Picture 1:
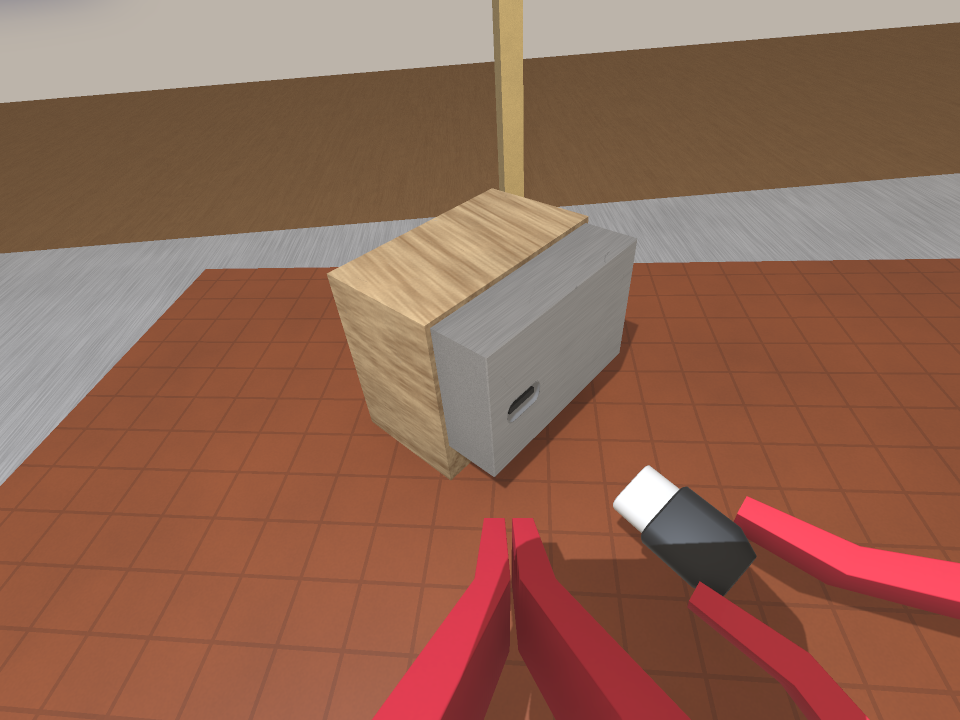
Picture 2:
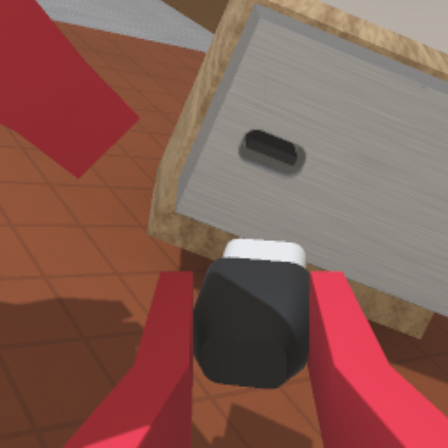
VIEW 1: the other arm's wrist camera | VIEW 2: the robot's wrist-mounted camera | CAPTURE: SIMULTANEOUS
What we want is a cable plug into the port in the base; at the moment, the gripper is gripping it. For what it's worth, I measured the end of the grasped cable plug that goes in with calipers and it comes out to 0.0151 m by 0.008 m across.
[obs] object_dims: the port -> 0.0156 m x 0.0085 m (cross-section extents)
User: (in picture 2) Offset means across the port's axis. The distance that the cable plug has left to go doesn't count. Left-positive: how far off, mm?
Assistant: 5.4 mm

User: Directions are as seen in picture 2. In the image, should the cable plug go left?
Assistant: No

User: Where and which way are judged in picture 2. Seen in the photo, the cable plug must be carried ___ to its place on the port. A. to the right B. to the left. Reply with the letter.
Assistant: A

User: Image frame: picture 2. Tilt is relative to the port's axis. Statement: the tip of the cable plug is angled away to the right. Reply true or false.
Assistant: true

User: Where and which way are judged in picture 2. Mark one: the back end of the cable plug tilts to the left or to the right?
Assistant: left

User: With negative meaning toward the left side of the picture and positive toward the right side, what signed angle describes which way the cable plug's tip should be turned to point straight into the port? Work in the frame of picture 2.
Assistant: -9°

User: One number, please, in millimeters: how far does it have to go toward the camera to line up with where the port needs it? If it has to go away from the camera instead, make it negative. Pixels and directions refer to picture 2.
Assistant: +5.0 mm

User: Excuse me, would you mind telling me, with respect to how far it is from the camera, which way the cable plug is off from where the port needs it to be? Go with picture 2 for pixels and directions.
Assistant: Too far from the camera

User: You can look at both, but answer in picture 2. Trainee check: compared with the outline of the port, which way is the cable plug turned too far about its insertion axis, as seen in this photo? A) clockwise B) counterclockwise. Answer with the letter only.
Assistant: B

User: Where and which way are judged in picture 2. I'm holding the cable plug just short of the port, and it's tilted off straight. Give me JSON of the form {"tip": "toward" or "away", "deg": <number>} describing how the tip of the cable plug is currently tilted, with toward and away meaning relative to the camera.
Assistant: {"tip": "away", "deg": 3}
